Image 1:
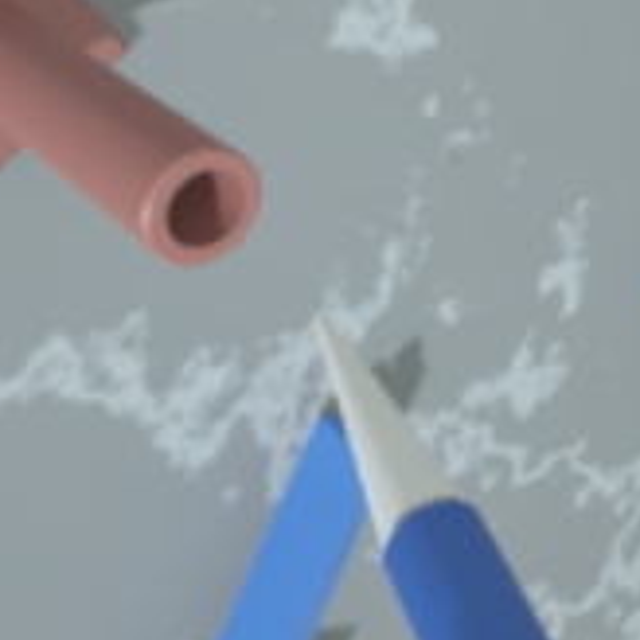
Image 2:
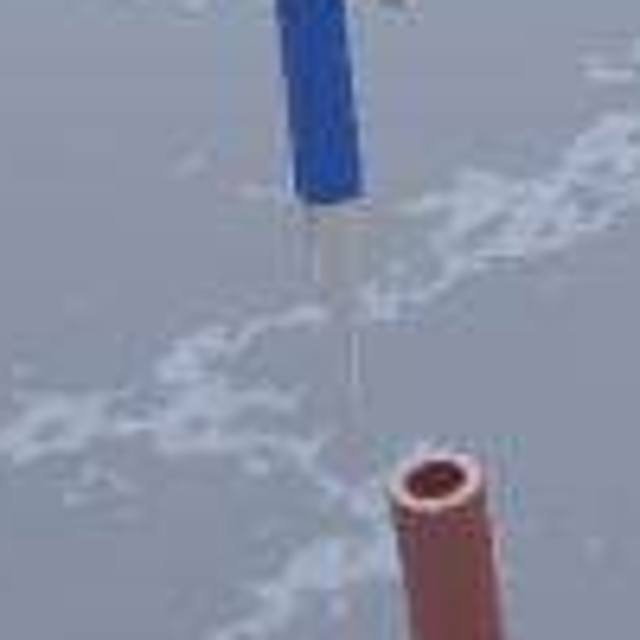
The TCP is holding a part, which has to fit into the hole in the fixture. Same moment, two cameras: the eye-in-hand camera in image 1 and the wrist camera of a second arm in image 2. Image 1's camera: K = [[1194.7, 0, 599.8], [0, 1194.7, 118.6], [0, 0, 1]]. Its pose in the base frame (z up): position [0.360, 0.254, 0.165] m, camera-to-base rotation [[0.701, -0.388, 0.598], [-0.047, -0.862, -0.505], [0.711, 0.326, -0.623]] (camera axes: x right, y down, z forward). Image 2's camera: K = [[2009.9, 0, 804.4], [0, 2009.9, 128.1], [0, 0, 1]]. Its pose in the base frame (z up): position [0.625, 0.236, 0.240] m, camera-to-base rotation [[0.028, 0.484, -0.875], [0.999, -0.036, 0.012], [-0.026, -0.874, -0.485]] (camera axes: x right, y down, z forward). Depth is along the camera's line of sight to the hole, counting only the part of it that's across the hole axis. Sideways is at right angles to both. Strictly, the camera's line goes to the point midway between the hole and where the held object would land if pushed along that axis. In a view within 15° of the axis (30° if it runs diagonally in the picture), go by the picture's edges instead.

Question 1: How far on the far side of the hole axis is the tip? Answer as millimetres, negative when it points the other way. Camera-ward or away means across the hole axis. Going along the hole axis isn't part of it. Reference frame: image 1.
+9
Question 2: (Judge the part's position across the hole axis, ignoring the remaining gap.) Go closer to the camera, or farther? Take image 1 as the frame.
Closer.
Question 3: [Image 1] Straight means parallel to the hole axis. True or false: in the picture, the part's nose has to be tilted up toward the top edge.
False
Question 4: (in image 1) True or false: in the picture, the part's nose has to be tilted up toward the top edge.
False
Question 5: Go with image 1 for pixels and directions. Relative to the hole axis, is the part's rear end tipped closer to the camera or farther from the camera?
closer
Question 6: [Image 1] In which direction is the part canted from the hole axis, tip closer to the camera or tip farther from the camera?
farther
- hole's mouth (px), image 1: (206, 209)
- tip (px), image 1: (324, 323)
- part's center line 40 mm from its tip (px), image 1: (477, 630)
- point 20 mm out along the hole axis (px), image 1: (315, 289)
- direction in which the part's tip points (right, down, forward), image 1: [-0.47, -0.45, 0.76]
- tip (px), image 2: (353, 412)
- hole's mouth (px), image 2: (435, 479)
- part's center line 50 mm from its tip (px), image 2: (314, 47)
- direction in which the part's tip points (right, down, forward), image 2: [0.06, 0.98, 0.20]
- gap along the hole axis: 14 mm
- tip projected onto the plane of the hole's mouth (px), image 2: (367, 496)
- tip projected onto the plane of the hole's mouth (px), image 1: (248, 265)
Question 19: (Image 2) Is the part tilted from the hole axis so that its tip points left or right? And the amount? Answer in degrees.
left, 3 degrees
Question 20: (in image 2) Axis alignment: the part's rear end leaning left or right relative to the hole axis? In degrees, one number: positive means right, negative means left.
+3
